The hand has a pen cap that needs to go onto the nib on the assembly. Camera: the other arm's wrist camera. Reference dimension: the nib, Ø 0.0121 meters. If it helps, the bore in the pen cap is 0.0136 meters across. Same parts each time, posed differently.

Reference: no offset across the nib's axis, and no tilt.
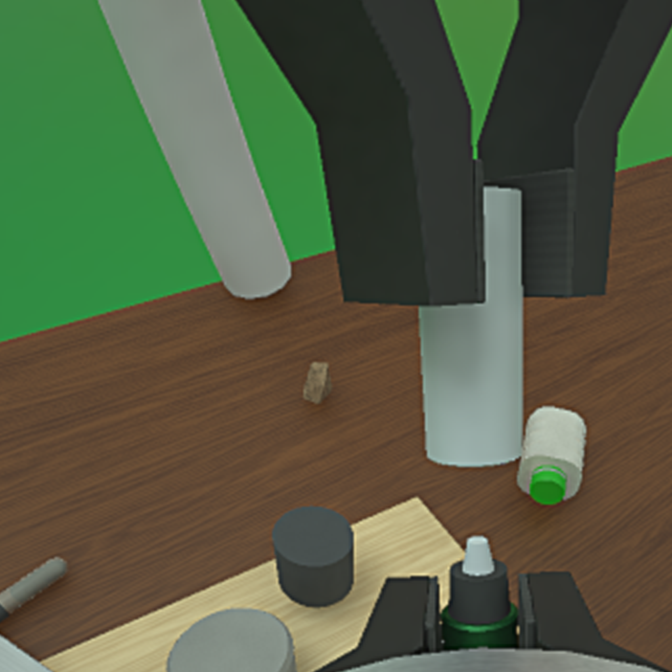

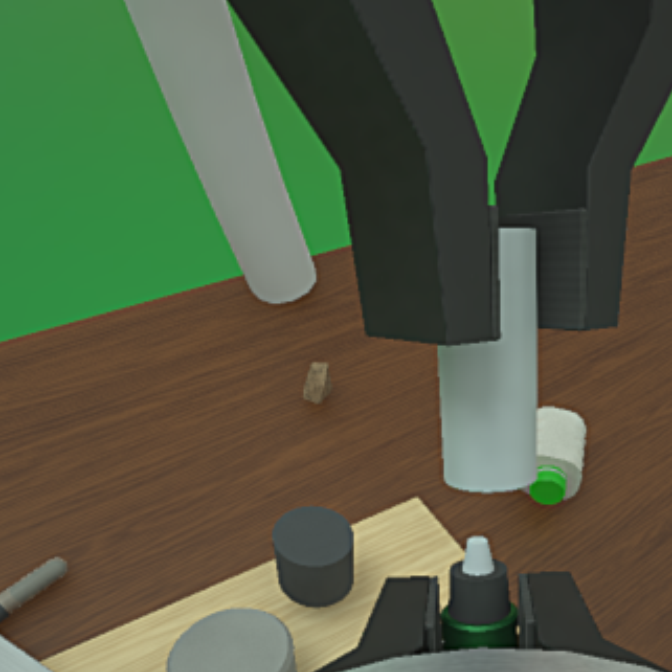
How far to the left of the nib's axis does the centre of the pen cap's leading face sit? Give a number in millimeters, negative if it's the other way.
-2.7

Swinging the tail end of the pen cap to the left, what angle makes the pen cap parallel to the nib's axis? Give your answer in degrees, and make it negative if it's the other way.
0

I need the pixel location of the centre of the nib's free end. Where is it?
[477, 540]

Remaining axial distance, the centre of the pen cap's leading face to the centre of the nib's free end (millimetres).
11.0 mm

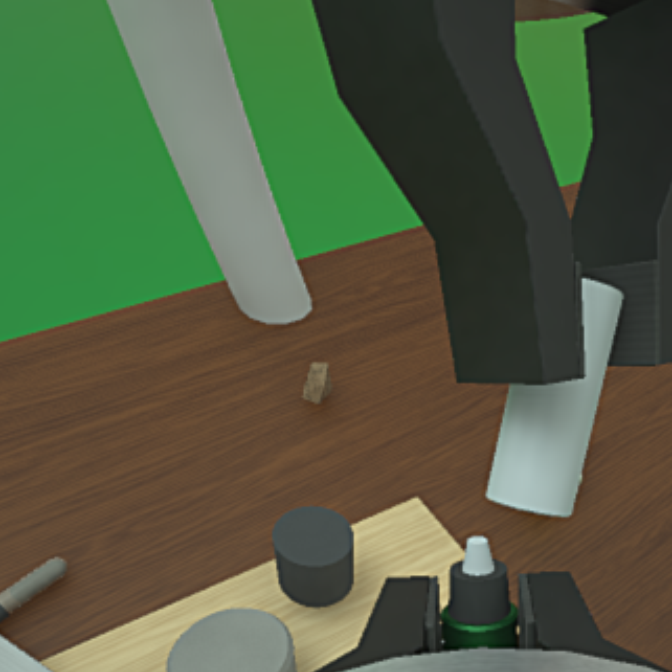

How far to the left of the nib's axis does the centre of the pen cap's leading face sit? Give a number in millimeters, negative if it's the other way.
-9.8

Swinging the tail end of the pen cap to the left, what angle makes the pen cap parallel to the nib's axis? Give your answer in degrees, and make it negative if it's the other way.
13

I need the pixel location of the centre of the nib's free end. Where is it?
[477, 540]

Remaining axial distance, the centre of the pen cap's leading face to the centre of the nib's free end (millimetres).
3.6 mm

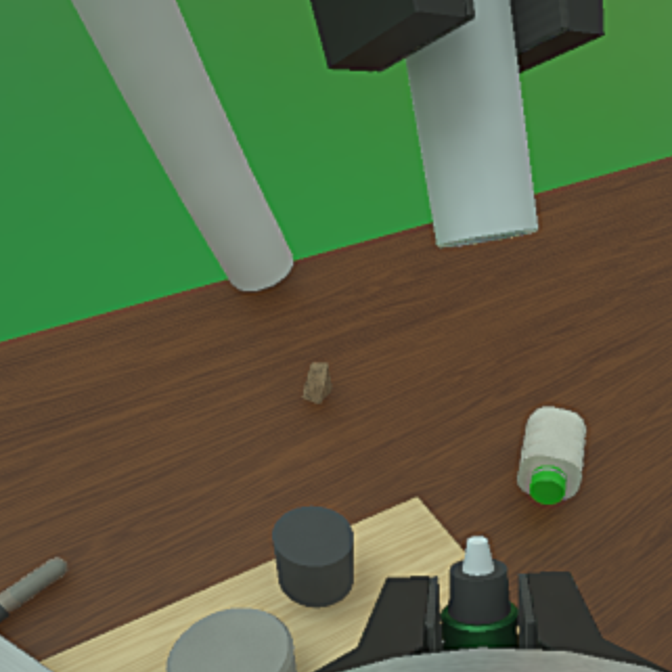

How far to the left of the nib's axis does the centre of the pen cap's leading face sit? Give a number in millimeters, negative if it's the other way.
-3.2

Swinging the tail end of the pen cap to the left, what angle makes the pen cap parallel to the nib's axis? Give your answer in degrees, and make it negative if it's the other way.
-8

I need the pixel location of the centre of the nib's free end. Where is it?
[477, 540]

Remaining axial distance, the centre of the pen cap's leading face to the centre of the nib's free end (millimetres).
51.7 mm

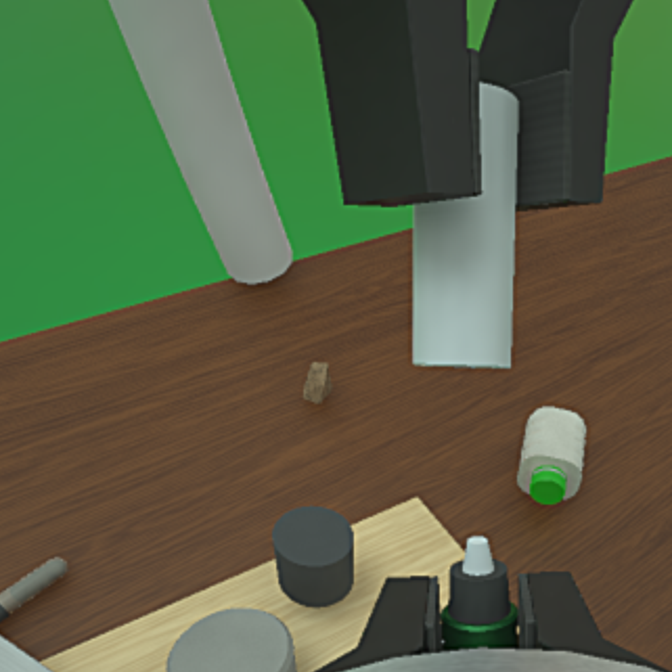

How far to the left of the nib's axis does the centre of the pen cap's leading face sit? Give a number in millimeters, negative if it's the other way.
1.7

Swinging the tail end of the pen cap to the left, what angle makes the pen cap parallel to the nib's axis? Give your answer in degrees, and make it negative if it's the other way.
3

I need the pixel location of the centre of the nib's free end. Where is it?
[477, 540]

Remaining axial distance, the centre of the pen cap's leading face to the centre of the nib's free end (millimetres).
31.1 mm

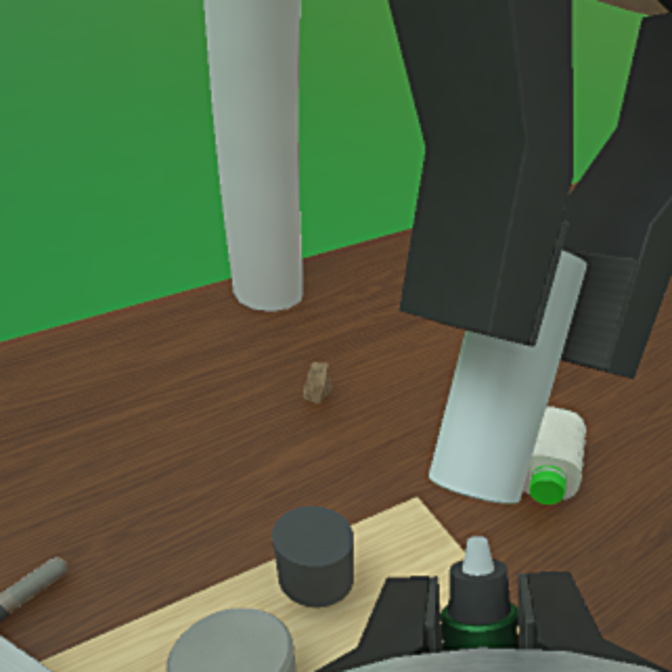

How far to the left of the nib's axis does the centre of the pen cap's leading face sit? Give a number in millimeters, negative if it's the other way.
0.3

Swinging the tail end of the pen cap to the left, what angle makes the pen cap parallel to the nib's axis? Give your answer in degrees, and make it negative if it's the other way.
17

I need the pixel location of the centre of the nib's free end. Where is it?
[477, 540]

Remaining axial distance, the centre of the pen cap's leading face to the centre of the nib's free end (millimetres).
9.8 mm

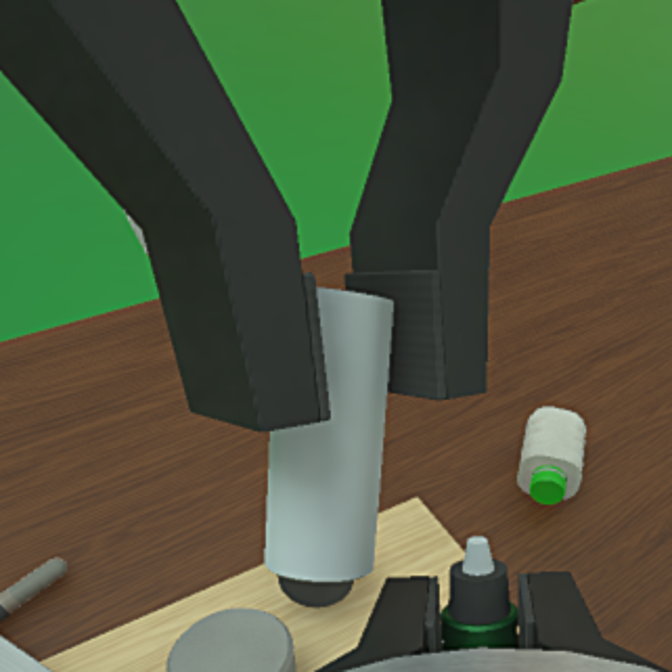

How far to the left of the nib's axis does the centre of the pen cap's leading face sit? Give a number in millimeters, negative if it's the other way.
27.1

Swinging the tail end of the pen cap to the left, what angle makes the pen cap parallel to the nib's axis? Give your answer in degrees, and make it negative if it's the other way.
9

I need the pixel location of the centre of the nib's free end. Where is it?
[477, 540]

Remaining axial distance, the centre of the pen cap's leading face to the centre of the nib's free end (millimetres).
2.9 mm

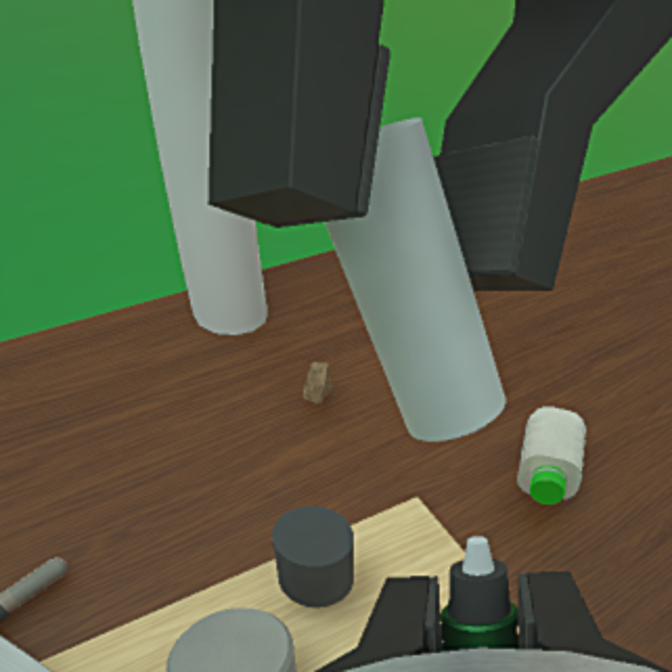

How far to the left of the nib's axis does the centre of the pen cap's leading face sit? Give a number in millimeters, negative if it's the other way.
2.8

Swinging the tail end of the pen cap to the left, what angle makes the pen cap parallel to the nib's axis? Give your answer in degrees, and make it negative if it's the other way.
-16

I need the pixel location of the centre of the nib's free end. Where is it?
[477, 540]

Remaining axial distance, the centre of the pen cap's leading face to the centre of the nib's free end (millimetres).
24.6 mm
